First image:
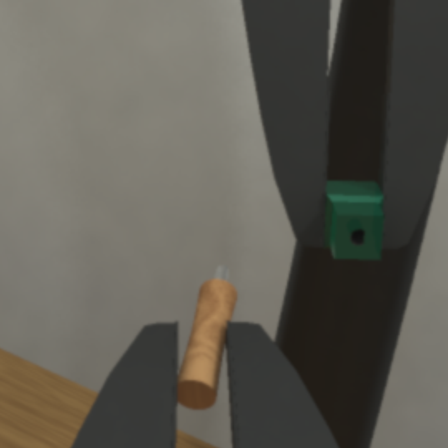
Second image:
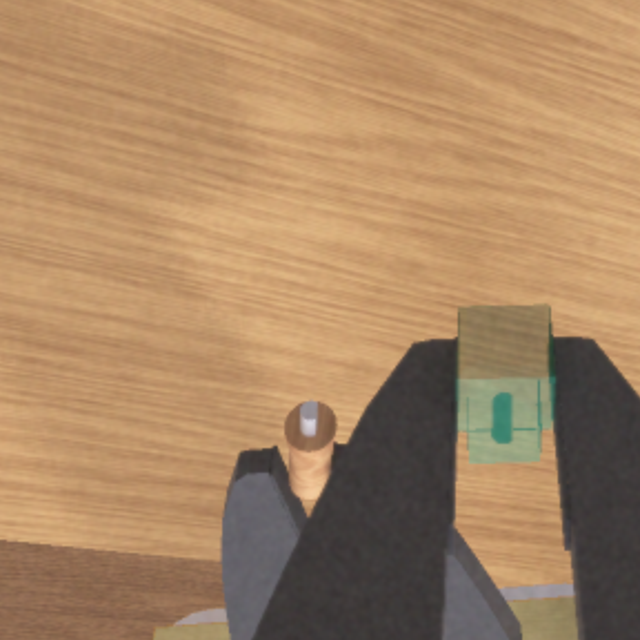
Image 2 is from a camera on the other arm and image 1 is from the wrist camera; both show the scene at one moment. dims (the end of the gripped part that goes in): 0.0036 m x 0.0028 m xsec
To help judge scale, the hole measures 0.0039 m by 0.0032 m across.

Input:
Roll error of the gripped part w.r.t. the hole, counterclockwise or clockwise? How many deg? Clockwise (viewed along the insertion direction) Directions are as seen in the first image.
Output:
Can't tell exactly from this view: somewhere between 14.0° clockwise and 14.0° counterclockwise. A closer look or another angle would help.
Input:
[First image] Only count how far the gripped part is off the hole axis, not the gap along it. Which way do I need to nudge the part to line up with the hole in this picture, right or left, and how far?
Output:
Right, 33.6 mm
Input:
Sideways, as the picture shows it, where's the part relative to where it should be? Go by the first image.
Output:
Too far left
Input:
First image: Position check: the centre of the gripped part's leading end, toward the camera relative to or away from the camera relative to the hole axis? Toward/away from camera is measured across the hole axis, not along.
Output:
away
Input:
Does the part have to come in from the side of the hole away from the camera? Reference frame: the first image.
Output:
Yes
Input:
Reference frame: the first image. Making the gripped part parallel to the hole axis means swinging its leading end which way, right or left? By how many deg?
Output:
10.4° left
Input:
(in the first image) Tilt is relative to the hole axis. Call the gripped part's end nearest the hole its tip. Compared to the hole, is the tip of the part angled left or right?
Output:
Right.
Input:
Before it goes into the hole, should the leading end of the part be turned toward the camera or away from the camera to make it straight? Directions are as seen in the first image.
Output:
away
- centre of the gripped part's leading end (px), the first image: [223, 270]
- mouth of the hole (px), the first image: [358, 237]
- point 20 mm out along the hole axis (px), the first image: [371, 270]
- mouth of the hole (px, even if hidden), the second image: [503, 433]
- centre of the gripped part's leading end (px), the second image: [310, 410]
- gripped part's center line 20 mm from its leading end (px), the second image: [311, 447]
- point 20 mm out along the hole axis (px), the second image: [502, 503]
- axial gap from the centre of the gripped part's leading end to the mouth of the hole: 3.3 mm
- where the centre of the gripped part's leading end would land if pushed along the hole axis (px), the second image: [308, 398]
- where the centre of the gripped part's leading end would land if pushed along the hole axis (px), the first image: [224, 265]
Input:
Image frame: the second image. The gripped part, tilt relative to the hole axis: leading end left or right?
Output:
right
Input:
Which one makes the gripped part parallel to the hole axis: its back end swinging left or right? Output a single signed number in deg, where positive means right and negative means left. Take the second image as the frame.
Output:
5.2
